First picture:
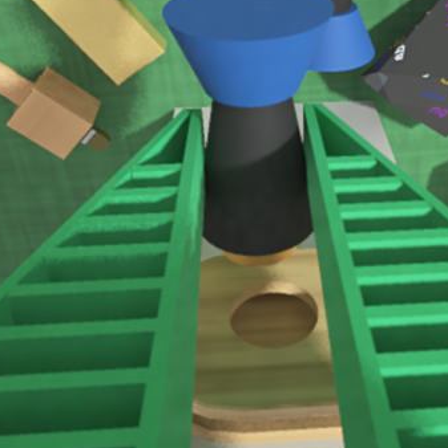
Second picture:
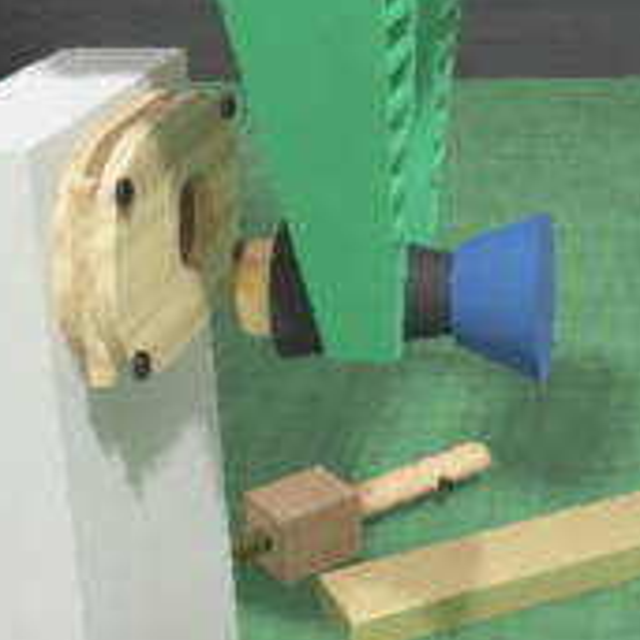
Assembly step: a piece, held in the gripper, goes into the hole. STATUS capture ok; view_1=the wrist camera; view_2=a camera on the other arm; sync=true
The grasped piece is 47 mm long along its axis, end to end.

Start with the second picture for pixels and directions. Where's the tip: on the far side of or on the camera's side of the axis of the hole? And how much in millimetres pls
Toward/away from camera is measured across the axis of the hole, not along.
6.0 mm to the far side
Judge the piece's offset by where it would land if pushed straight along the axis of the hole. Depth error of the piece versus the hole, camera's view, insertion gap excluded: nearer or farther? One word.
farther
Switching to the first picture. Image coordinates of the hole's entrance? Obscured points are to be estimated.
[273, 312]
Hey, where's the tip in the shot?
[258, 240]
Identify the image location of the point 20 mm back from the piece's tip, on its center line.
[254, 152]
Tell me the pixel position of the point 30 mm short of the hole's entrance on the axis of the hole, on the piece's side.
[269, 177]
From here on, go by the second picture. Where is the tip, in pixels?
[251, 286]
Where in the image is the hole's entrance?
[195, 223]
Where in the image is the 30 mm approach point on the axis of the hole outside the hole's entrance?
[382, 227]
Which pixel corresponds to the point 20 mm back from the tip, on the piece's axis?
[374, 290]
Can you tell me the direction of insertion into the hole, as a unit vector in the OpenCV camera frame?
[-0.96, -0.01, 0.27]
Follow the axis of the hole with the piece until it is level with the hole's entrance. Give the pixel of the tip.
[205, 284]
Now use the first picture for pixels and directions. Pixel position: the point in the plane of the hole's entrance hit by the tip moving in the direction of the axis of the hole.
[259, 270]
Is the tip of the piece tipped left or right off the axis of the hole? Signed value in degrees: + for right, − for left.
0
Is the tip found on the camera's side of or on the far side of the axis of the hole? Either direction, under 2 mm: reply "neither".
far side
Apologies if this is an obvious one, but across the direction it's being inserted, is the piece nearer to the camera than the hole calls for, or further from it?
further
